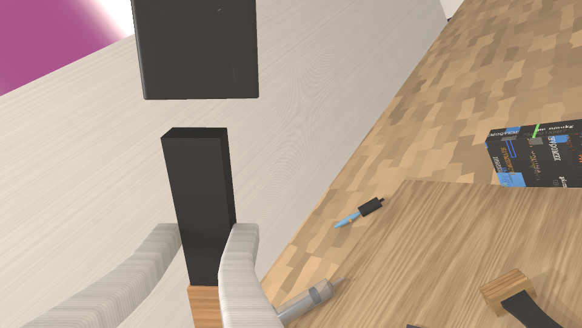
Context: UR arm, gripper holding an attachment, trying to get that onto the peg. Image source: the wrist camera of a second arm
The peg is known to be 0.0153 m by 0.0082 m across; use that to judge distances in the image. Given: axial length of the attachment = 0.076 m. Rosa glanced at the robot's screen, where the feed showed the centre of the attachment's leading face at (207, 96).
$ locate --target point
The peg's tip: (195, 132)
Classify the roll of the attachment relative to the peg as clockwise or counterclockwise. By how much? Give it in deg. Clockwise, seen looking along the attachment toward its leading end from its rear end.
9 degrees counterclockwise
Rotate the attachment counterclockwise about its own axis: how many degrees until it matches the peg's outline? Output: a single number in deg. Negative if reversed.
-9
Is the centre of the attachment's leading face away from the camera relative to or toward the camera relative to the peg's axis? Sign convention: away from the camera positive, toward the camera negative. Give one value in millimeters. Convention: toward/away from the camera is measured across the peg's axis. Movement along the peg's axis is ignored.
-2
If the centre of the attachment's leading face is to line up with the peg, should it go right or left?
Left
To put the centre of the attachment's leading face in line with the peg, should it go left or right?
Left
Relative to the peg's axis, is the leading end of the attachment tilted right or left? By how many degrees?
3 degrees left
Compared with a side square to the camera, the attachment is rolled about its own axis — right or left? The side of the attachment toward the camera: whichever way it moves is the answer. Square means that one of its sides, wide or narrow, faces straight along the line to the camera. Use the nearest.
Left
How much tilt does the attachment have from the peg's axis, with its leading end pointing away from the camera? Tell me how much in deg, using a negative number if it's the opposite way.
-10
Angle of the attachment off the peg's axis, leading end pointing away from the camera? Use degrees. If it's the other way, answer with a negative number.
-10
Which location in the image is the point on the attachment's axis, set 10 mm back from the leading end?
(204, 54)
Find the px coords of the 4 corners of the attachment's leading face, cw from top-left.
(142, 100), (164, 95), (257, 94), (259, 98)
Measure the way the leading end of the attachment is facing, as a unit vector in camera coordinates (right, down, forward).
[0.01, 0.96, 0.27]
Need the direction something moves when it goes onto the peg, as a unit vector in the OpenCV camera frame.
[0.00, 0.90, 0.44]
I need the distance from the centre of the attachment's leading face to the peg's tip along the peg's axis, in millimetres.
10
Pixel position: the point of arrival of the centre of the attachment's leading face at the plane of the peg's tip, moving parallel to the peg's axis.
(212, 132)
